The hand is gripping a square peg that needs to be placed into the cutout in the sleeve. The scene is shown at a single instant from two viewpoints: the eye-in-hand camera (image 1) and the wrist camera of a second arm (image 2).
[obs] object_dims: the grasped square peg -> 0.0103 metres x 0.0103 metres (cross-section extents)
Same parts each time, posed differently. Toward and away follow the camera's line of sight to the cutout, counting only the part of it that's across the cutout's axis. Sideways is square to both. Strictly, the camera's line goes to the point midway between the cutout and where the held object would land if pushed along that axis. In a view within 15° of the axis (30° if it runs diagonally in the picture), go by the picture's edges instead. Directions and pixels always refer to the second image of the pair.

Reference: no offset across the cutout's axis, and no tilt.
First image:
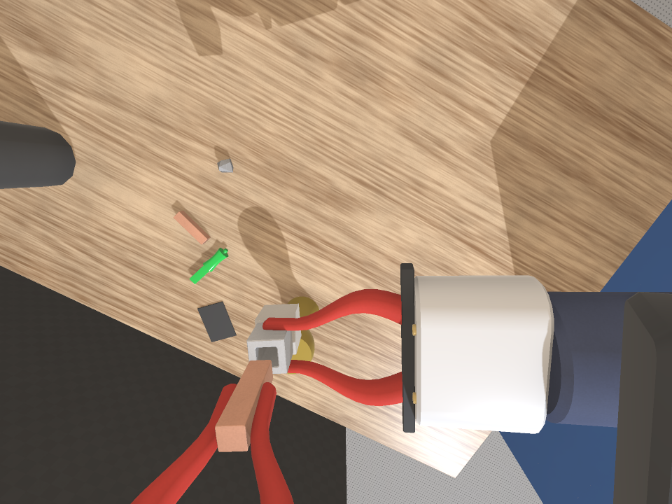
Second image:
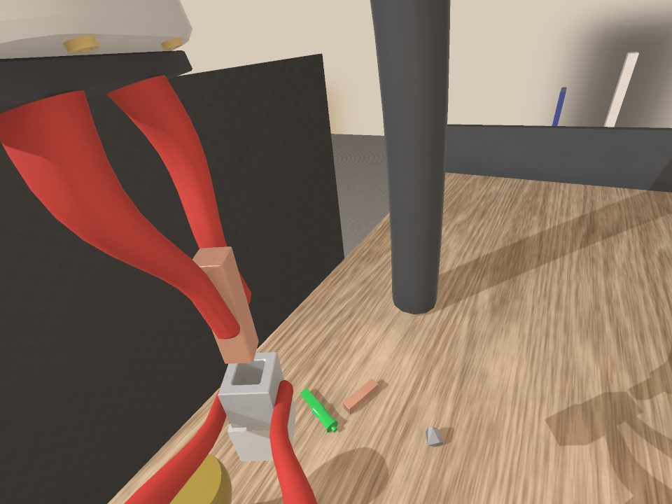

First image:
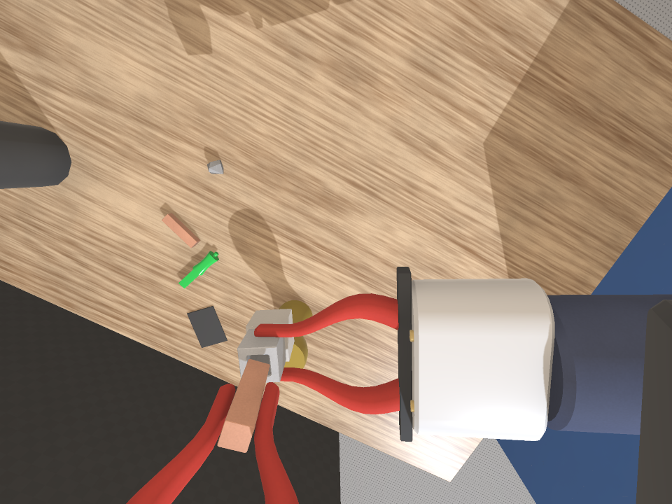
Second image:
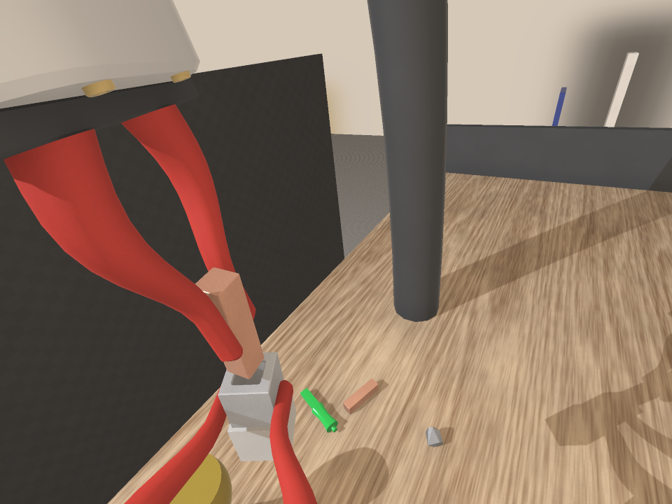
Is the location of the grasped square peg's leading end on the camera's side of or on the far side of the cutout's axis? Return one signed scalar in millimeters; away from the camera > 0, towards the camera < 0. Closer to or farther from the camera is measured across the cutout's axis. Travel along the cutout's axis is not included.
0.1
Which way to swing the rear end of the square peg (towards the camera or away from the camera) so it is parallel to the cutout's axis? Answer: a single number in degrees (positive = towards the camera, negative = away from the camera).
-4
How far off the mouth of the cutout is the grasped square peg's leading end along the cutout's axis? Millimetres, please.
4.4 mm

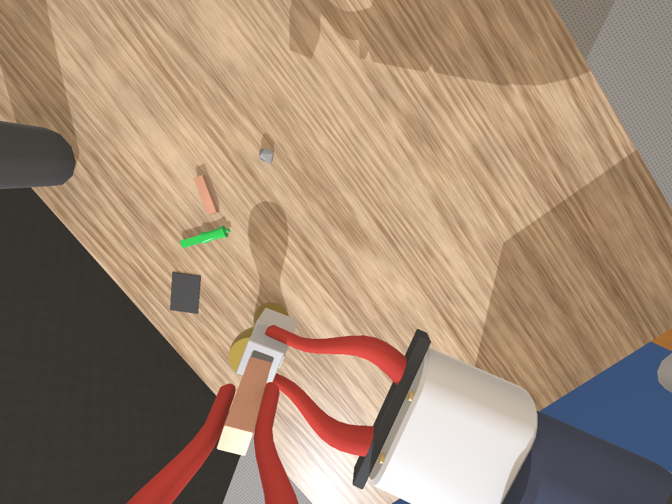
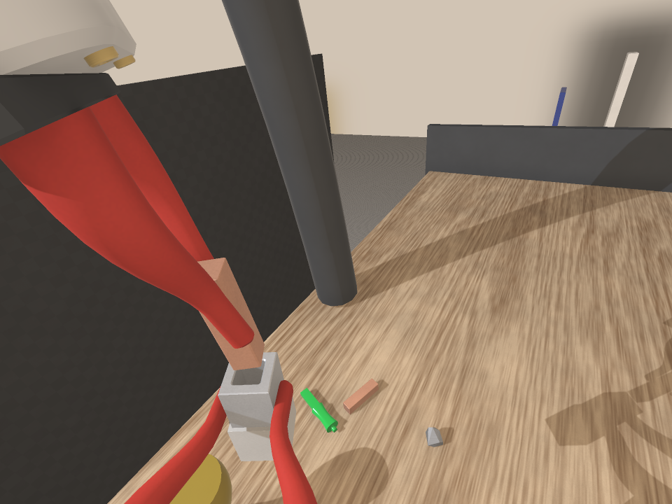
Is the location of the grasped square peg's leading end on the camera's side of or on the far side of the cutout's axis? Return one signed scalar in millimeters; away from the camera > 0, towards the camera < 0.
-1.4
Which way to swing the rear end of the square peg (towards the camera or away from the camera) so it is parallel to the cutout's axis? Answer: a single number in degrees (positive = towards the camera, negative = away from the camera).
-2
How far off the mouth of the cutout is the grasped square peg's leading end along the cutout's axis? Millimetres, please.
9.0 mm
